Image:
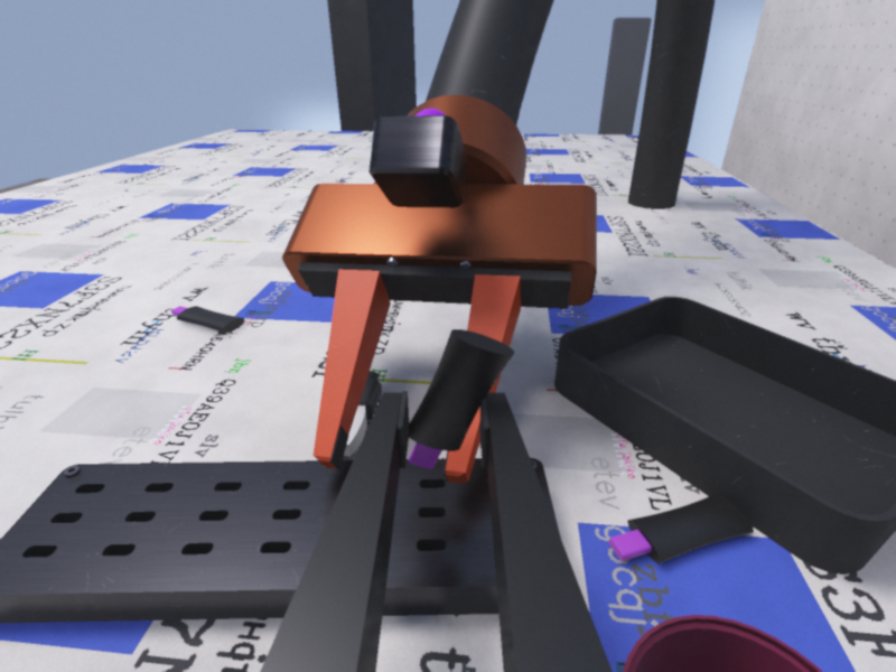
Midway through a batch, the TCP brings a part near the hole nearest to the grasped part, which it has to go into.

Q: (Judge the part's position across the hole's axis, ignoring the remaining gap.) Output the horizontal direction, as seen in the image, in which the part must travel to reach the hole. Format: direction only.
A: right

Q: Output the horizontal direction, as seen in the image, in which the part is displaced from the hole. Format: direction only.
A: left

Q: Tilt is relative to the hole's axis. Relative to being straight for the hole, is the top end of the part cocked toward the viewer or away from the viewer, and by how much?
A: Toward the viewer, 6°

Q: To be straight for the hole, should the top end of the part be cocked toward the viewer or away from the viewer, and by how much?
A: Away from the viewer, 6°

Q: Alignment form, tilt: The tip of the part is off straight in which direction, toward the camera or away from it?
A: The tip is off straight by 6° away from the camera.

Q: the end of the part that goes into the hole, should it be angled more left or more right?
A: right
